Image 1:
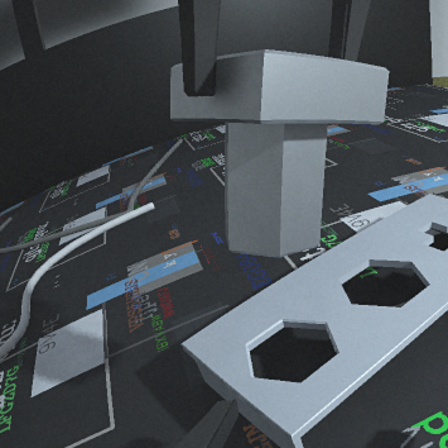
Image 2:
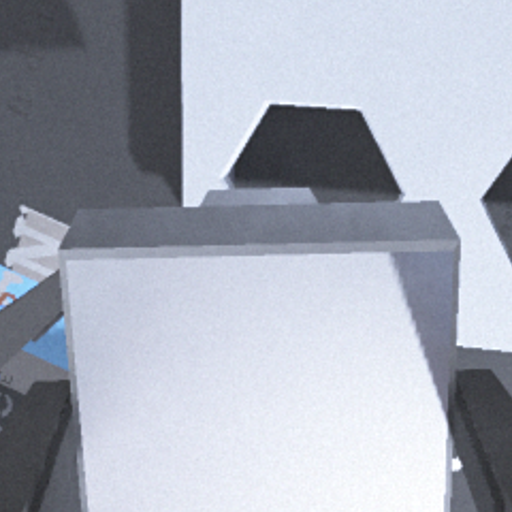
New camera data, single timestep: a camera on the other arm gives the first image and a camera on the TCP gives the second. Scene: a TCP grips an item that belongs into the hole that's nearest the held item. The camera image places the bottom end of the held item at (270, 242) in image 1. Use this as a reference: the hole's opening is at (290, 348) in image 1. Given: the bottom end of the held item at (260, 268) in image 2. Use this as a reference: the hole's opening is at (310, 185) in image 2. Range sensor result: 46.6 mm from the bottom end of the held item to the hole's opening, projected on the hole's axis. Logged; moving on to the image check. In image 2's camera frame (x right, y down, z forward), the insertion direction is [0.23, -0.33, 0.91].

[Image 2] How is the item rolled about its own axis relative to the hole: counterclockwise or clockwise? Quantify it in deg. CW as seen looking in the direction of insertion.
Counterclockwise, 2°

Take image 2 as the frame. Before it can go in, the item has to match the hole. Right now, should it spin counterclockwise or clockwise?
clockwise

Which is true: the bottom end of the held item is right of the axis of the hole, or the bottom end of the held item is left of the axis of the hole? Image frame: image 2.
Right

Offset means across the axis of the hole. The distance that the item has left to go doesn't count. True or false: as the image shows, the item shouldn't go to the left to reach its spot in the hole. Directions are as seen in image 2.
False

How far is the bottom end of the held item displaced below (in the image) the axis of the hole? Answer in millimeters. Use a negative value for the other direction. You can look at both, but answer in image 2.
2

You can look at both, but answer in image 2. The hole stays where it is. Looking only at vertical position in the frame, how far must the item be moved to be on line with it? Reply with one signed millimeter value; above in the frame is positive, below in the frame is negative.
+2 mm
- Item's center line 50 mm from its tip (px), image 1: (276, 85)
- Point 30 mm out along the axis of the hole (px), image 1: (274, 284)
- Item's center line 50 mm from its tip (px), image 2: (263, 400)
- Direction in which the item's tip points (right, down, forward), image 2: [-0.02, -0.35, 0.94]
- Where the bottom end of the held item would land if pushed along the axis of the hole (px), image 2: (315, 195)
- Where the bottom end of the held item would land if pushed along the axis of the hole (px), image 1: (295, 348)

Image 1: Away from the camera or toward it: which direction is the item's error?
Toward the camera.
